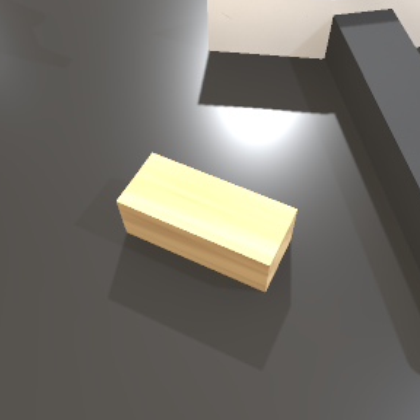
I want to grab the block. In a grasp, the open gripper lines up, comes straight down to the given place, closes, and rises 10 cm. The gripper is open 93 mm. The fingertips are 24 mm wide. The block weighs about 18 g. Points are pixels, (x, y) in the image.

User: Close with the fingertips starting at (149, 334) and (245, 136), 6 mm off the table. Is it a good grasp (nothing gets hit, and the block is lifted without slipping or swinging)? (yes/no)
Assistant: yes
